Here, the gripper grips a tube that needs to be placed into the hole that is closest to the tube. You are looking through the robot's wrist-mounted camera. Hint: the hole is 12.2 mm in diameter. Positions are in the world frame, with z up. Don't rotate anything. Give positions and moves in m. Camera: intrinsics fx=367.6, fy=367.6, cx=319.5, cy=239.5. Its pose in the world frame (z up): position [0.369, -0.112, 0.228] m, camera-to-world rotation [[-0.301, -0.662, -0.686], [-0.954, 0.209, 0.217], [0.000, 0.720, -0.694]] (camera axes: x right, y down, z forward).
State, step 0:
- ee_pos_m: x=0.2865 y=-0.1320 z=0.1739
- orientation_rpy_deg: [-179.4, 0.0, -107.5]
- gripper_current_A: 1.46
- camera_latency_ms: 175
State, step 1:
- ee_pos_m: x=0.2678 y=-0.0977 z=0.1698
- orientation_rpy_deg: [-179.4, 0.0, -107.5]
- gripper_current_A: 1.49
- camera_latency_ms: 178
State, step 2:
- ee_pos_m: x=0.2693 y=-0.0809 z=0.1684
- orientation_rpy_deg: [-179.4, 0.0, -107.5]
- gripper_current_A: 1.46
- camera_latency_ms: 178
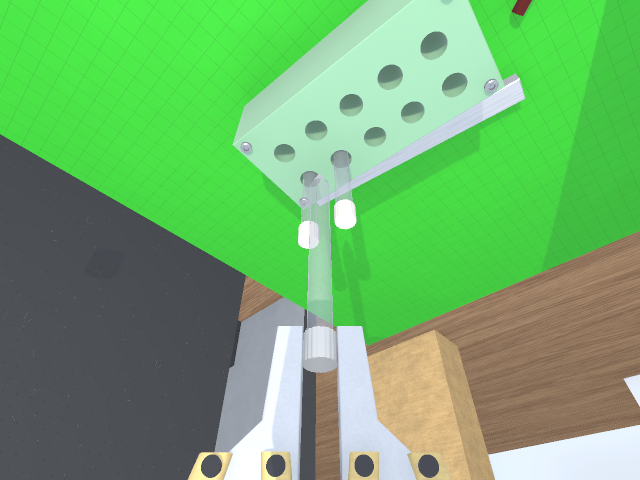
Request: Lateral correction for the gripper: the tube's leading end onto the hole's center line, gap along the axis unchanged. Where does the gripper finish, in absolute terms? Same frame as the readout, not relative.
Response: x=0.2725 y=-0.0798 z=0.1684
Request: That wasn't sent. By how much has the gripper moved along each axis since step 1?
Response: x=0.0015 y=0.0168 z=-0.0014
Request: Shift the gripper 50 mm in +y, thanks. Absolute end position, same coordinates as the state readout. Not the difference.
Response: x=0.2693 y=-0.0309 z=0.1684
